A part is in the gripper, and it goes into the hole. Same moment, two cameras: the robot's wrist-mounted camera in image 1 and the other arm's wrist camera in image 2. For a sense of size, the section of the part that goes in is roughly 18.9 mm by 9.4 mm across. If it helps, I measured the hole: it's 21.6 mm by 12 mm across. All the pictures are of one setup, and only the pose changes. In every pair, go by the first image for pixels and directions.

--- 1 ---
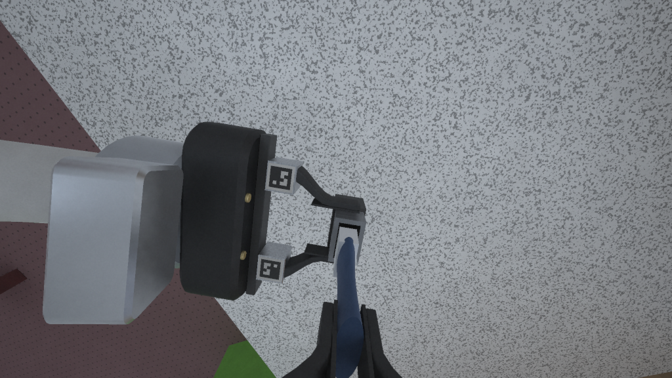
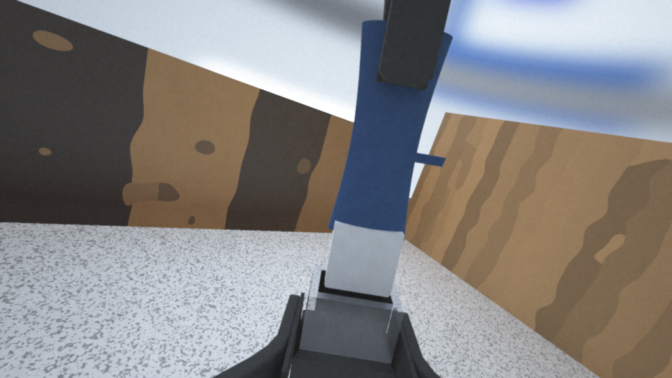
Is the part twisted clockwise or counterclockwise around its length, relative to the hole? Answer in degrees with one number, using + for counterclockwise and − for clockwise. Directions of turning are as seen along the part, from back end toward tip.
0
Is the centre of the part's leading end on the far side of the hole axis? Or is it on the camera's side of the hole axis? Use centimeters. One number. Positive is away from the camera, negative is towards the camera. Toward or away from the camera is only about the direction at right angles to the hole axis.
-0.01
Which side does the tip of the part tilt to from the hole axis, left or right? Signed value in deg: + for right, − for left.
0

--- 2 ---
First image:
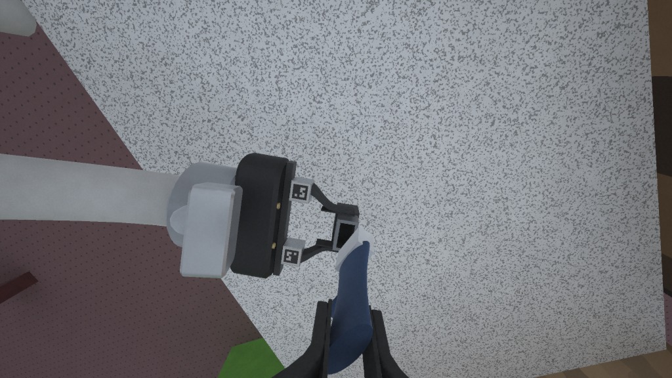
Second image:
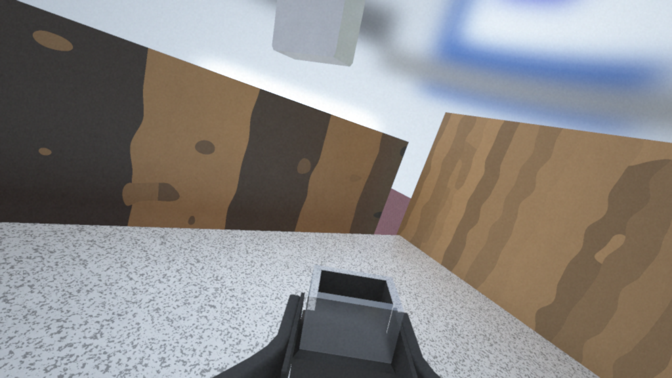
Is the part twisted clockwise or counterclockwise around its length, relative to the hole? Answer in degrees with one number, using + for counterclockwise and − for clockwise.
-27
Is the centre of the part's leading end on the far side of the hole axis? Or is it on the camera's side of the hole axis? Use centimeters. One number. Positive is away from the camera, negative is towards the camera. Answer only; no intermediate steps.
-2.15
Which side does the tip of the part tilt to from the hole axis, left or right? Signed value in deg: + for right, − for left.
+5

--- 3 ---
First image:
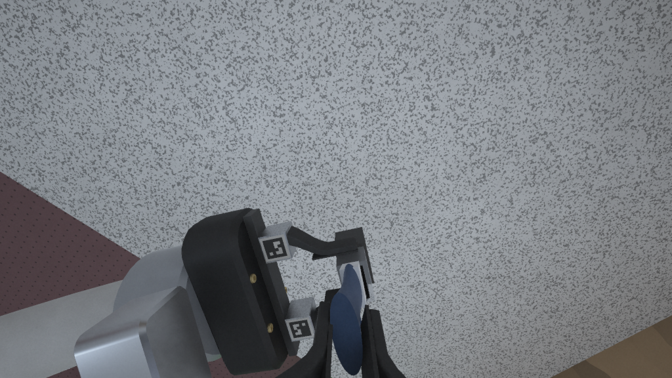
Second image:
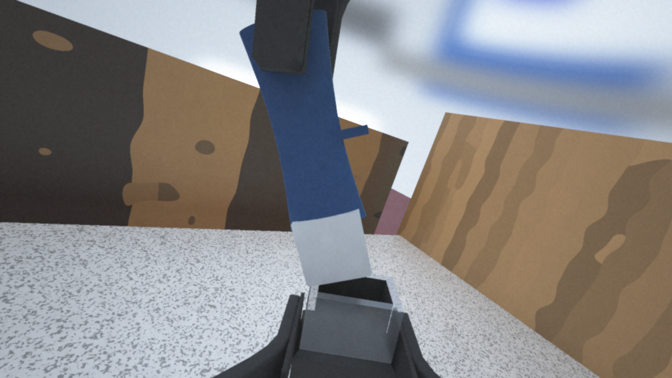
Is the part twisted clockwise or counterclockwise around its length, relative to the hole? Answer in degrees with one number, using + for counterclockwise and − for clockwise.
-1
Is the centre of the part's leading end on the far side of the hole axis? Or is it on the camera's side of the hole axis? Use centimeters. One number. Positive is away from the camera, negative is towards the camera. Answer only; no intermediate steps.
-0.51
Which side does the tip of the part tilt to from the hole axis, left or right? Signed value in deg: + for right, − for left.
+3
